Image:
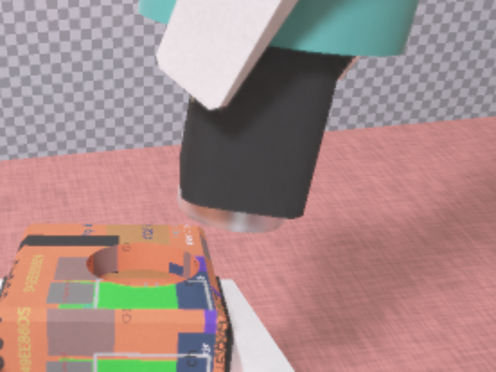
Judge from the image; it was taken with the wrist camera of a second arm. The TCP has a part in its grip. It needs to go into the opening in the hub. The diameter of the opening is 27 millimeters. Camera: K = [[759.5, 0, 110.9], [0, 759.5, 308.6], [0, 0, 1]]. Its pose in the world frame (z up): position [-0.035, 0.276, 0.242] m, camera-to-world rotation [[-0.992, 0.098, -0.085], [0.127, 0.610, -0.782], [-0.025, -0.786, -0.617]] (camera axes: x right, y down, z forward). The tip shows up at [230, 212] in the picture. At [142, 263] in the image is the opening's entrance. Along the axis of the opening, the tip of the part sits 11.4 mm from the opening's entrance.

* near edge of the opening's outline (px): [138, 286]
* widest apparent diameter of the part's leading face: 105 px
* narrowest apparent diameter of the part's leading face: 34 px
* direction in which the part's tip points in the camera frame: [-0.12, 0.88, 0.46]
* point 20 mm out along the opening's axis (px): [144, 181]
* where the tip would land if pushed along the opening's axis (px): [227, 257]
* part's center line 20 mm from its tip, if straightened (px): [236, 127]
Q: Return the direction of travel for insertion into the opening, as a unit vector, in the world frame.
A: [0.05, 0.20, -0.98]
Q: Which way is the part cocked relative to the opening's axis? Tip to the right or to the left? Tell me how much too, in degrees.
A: 7 deg left
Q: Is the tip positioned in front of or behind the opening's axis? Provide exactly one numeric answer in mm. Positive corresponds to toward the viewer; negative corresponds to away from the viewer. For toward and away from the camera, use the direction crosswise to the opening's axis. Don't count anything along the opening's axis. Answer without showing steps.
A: -5.8
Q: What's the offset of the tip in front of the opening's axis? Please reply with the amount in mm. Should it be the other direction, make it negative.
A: -5.8
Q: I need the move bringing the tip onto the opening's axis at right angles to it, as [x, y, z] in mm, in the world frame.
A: [20.8, 1.0, 1.3]
